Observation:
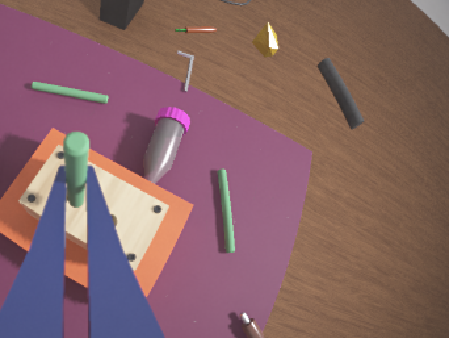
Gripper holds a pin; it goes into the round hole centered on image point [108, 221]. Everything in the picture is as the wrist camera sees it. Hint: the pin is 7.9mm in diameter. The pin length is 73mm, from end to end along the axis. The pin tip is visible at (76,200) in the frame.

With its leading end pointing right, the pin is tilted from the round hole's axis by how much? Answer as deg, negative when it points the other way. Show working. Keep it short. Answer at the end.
Leading end at (76,200)
50 mm back along its center line: (76,168)
If it were straight, that would be at (76,168)
The difference has a component of 0.0 px left
At about 2.78 px/mm, that's 0.0 / 2.78 = 0.0 mm
Its back end leans asin(0.0 / 50) = 0° that way
So: 0

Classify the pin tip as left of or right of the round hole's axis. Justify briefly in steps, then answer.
Leading end at (76,200), round hole at (108,221)
Gap along the axis ≈ 17.0 mm
Pushed straight in, it lands at (76,207)
Its miss has a component of 32.2 px left
Scale that way ≈ 1.78 px/mm
Offset = 32.2 / 1.78 = 18.1 mm
So: left

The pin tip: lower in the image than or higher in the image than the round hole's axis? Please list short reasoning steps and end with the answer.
Leading end at (76,200), round hole at (108,221)
Gap along the axis ≈ 17.0 mm
Pushed straight in, it lands at (76,207)
Its miss has a component of 14.0 px up in the image
Scale that way ≈ 1.72 px/mm
Offset = 14.0 / 1.72 = 8.1 mm
So: higher
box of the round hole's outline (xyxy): [100, 213, 116, 229]
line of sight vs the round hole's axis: 11°
